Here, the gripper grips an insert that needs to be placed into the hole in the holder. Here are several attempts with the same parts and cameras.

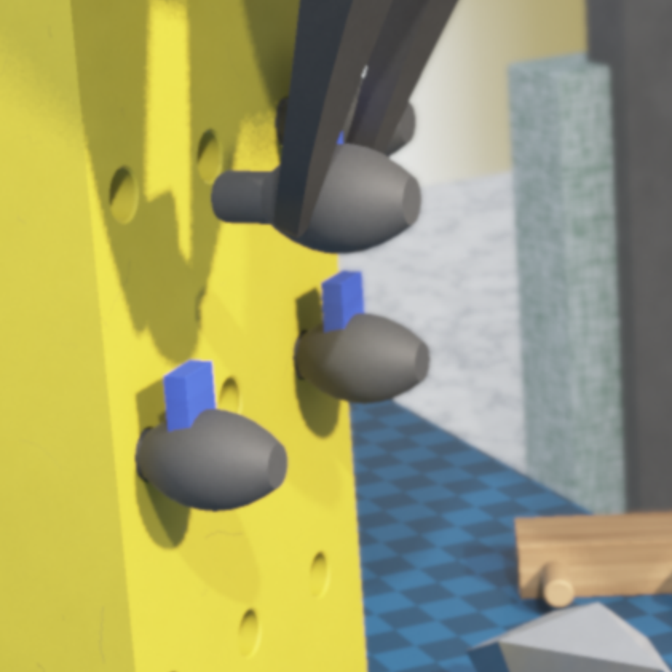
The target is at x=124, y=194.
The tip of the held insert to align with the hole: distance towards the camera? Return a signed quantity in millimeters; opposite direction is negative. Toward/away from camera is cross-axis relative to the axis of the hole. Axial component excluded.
0.0
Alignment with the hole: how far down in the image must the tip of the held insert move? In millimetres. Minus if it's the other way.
0.0
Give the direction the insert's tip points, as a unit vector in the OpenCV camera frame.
[-0.85, -0.06, 0.53]

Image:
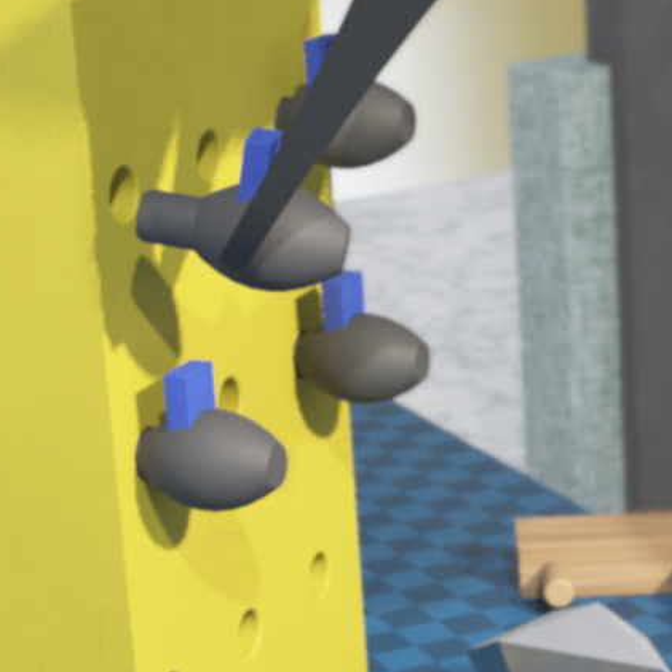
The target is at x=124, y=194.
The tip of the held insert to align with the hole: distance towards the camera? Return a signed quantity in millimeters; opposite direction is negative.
-9.8
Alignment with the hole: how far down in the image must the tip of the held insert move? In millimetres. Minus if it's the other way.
-2.9
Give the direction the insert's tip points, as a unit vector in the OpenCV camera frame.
[-0.96, -0.18, 0.21]

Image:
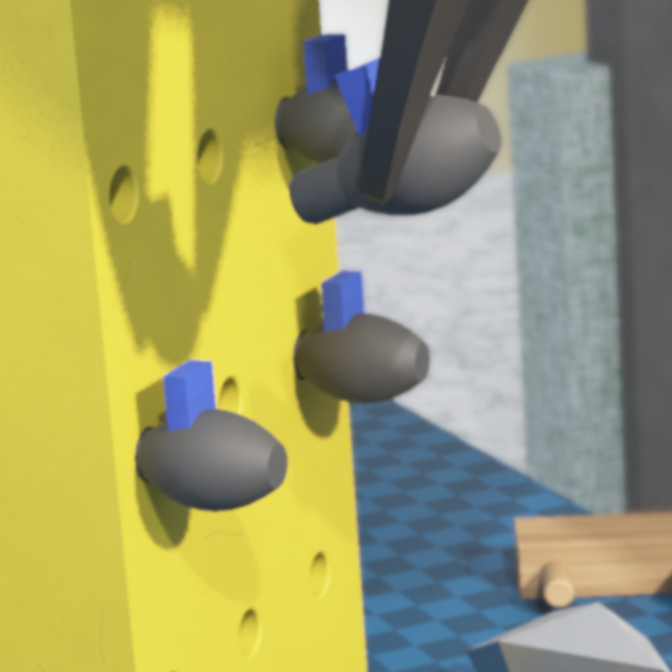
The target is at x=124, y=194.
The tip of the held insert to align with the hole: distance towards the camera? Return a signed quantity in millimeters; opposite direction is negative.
-5.2
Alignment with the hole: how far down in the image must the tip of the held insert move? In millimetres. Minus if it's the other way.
-0.4
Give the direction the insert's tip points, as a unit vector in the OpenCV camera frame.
[-0.77, 0.28, 0.58]

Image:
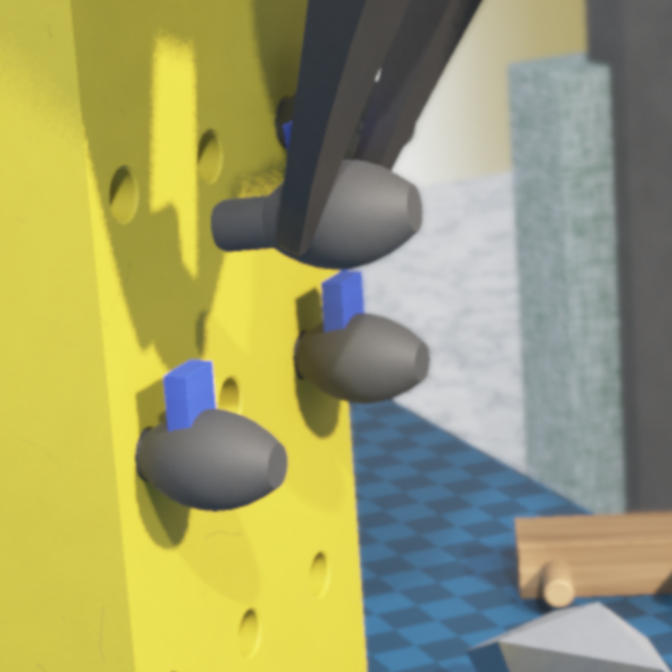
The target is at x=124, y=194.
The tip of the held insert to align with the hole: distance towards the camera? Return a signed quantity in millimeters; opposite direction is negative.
0.4
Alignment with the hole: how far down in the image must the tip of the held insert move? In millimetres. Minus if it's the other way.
-4.6
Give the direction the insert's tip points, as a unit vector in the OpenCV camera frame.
[-0.88, 0.06, 0.47]

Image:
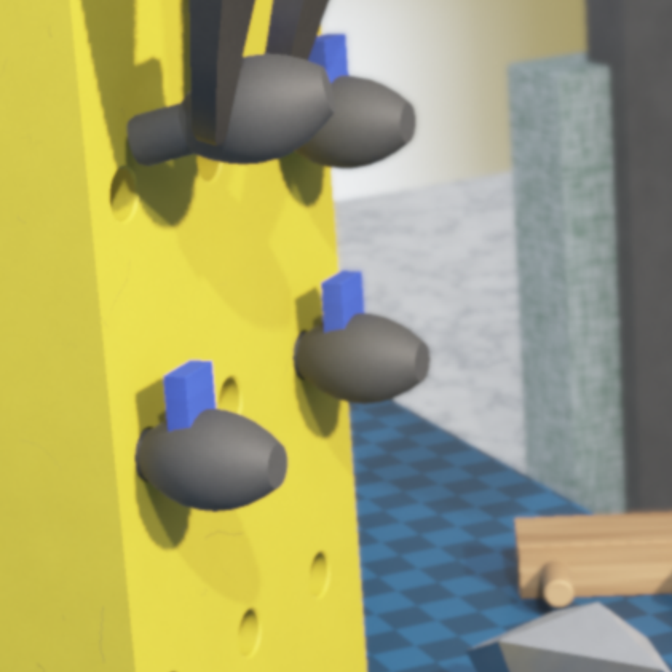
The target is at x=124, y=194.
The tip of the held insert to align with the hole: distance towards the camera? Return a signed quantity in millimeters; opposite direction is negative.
-1.6
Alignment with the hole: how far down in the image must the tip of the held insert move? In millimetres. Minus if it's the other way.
8.1
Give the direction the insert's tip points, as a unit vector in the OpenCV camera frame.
[-0.92, 0.23, 0.32]

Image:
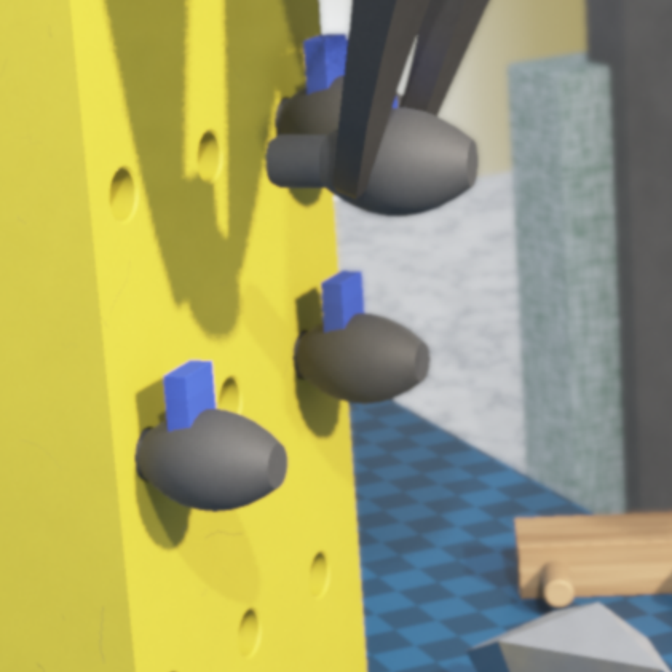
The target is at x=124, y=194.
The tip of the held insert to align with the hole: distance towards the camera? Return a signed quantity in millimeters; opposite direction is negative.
7.7
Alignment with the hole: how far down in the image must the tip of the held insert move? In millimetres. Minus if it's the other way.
5.5
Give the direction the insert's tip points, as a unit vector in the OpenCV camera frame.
[-0.91, -0.05, 0.41]

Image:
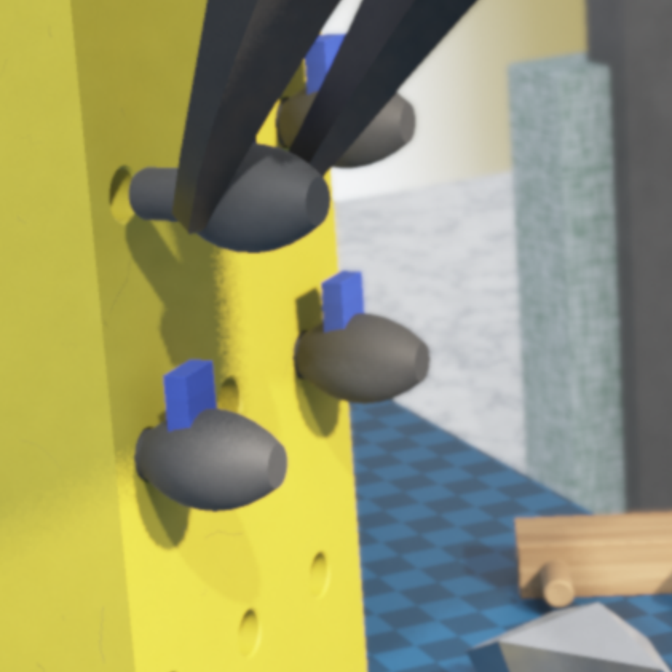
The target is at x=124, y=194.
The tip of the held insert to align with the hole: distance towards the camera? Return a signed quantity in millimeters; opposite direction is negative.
-4.8
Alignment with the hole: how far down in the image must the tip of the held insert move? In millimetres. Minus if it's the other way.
0.3
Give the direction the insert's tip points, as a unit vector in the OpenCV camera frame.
[-0.80, -0.08, 0.60]

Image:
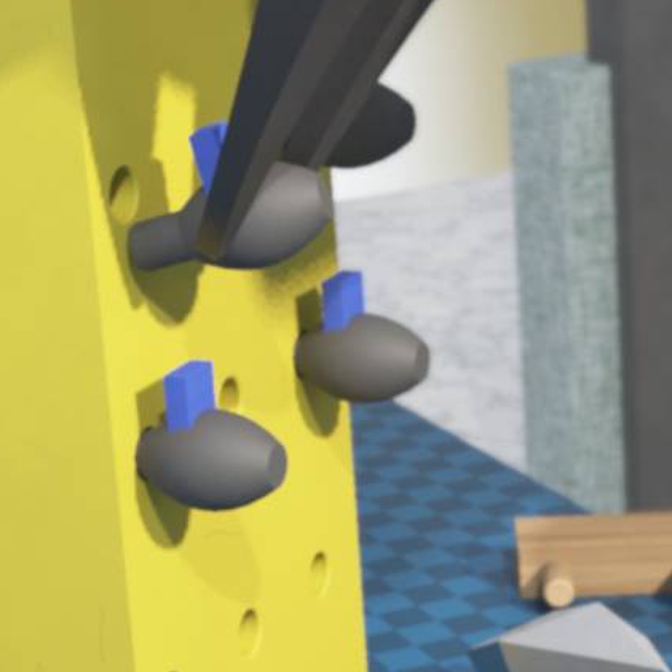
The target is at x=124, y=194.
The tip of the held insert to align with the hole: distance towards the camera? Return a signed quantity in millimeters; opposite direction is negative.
2.1
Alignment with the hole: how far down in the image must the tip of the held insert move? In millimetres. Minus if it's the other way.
-8.4
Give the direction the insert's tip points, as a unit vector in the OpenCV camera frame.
[-0.90, 0.24, 0.35]
